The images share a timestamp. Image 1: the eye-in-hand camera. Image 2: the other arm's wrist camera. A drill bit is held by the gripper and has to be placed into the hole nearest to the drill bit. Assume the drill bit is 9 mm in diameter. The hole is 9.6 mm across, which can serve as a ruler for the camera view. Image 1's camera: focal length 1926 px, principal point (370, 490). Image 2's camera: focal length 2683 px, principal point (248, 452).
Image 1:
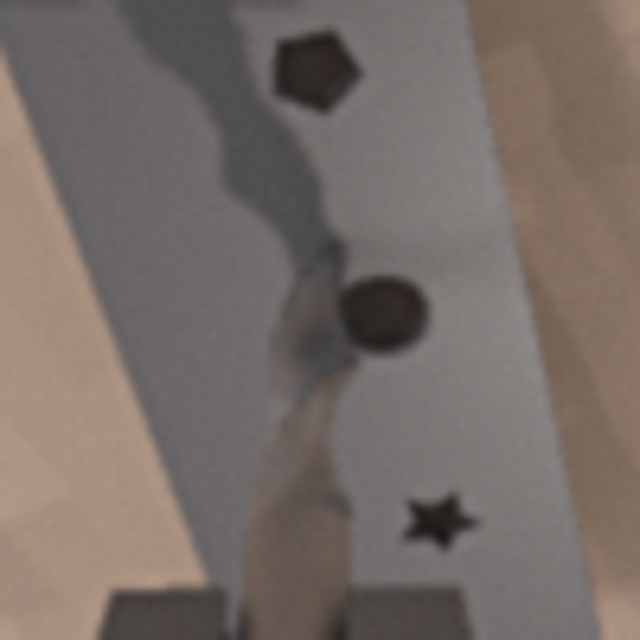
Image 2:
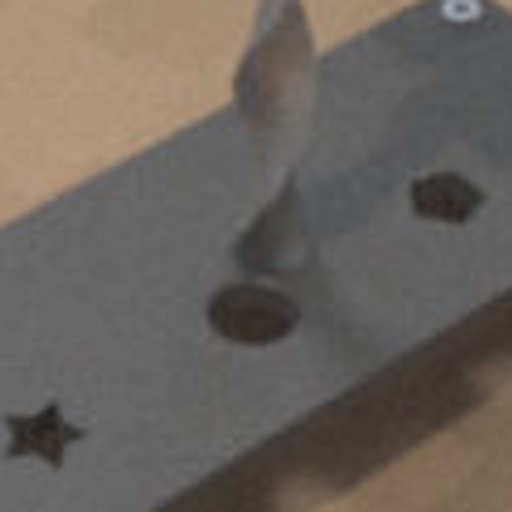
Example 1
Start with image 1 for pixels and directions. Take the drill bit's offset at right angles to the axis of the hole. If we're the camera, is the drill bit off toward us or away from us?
toward us
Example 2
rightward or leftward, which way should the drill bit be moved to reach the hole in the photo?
rightward
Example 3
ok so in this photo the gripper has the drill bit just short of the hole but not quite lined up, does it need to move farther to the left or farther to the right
farther to the right
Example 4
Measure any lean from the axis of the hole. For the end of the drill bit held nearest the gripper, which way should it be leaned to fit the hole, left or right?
right
